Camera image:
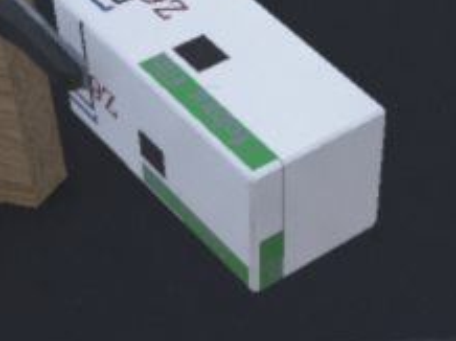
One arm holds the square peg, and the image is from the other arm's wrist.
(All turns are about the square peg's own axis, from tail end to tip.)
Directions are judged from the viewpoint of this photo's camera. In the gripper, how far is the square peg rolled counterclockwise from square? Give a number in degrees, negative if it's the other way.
5
